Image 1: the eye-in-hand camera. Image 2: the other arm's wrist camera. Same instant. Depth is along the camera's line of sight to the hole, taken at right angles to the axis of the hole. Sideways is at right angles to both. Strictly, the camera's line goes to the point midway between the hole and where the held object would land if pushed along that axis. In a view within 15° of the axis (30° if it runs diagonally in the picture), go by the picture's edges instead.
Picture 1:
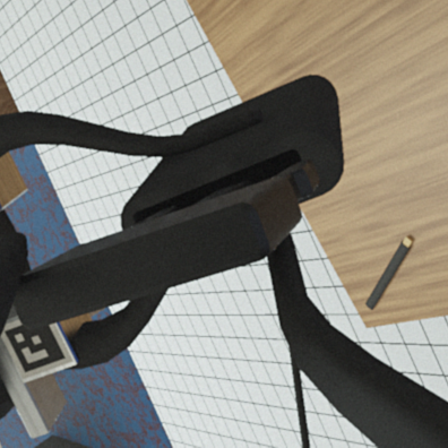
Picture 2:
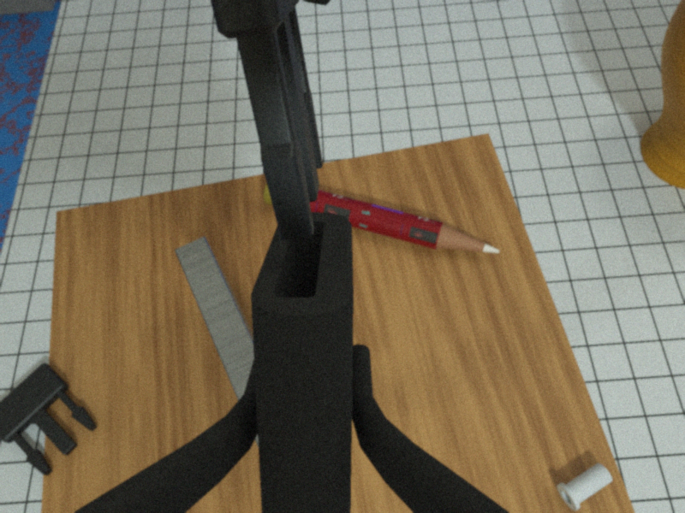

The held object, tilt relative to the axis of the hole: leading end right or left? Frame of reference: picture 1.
Right
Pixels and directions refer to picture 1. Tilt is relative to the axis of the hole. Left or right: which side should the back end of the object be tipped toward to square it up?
Right
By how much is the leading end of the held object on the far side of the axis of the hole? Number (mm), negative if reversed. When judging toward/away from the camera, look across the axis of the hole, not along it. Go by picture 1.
-4.0
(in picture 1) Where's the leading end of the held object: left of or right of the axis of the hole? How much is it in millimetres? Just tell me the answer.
Right, 4.0 mm
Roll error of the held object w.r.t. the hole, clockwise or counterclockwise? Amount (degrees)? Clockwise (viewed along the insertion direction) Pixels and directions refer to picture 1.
Clockwise, 1°
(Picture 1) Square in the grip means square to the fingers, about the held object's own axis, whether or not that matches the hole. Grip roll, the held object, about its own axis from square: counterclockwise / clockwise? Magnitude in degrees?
Counterclockwise, 22°
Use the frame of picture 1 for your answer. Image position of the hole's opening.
(217, 194)
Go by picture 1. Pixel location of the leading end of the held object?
(237, 197)
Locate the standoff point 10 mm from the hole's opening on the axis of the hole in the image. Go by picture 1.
(210, 209)
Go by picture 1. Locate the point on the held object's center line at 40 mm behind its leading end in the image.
(155, 253)
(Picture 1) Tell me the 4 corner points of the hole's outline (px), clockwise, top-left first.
(130, 214), (296, 147), (307, 174), (142, 239)
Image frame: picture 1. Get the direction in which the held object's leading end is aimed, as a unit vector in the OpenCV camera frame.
[0.36, -0.10, 0.93]
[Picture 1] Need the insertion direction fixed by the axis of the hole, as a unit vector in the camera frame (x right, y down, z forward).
[0.17, -0.19, 0.97]
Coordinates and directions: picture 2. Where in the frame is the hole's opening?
(303, 252)
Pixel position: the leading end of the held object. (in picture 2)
(304, 195)
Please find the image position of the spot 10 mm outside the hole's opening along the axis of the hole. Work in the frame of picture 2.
(302, 195)
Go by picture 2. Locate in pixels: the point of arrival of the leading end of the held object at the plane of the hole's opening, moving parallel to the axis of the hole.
(305, 242)
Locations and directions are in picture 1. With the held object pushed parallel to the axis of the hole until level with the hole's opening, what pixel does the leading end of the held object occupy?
(242, 184)
